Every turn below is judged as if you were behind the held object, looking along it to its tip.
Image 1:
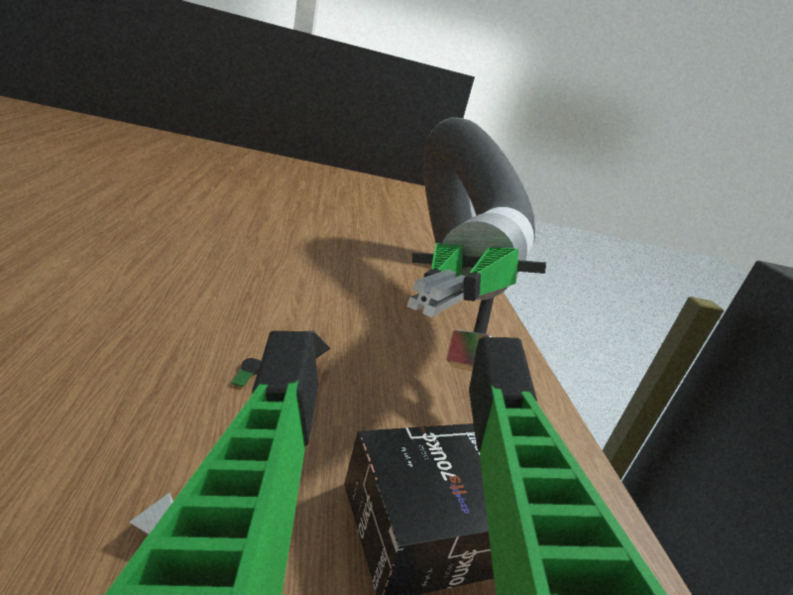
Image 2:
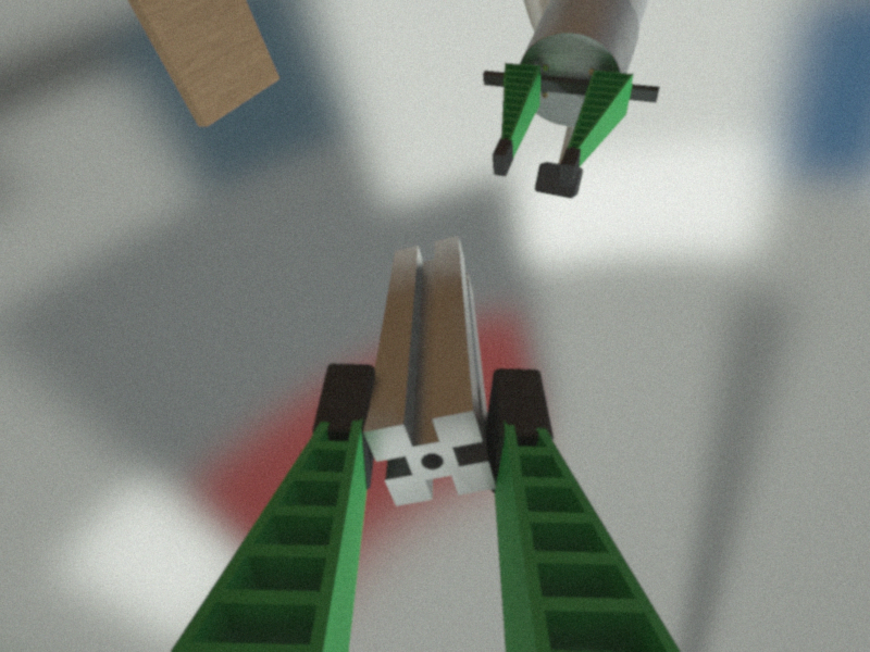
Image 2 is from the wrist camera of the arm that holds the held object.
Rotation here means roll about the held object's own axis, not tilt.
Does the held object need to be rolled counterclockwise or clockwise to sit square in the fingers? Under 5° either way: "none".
Clockwise
